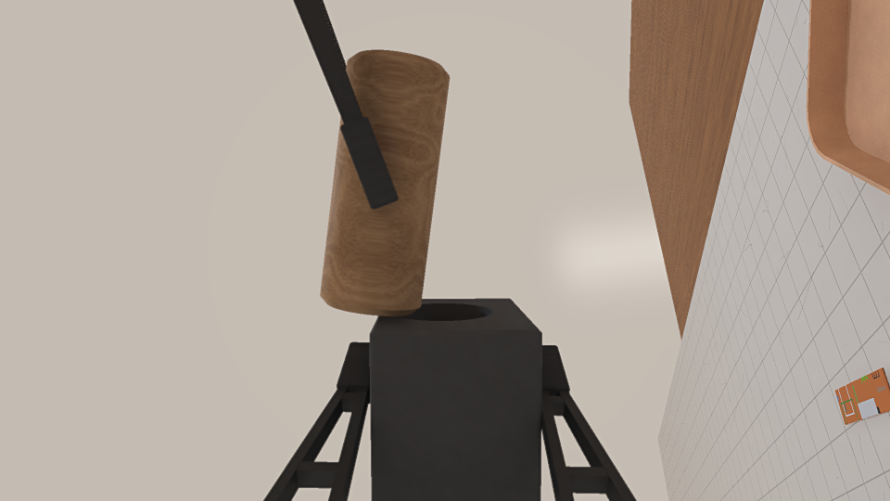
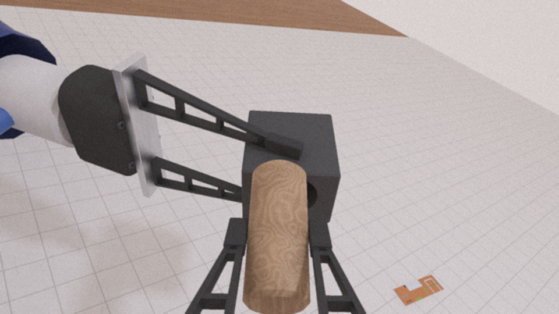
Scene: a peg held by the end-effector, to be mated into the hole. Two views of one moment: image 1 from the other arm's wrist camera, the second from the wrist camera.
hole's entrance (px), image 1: (442, 311)
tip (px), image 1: (370, 306)
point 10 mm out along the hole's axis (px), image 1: (442, 277)
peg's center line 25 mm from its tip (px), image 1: (380, 218)
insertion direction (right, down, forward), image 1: [0.00, 1.00, 0.07]
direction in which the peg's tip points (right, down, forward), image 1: [-0.13, 0.99, 0.06]
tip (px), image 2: (279, 174)
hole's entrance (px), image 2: (291, 196)
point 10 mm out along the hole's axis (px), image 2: (291, 210)
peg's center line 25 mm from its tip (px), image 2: (278, 215)
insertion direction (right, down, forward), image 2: [0.01, -0.68, 0.73]
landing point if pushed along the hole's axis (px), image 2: (279, 170)
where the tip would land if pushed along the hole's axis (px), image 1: (370, 316)

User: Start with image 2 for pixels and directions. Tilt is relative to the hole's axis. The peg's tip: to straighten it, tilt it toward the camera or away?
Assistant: Away, by 8°.

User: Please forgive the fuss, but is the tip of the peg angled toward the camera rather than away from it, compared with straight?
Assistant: Yes

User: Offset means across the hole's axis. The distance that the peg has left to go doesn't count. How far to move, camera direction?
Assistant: 20.8 mm away from the camera.

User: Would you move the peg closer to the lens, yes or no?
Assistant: No

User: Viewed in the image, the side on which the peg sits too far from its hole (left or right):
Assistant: Left

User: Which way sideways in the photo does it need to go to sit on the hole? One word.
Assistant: right

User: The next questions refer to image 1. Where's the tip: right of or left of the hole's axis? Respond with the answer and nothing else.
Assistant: left

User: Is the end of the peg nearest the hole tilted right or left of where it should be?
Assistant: left

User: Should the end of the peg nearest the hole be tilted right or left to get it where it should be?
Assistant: right
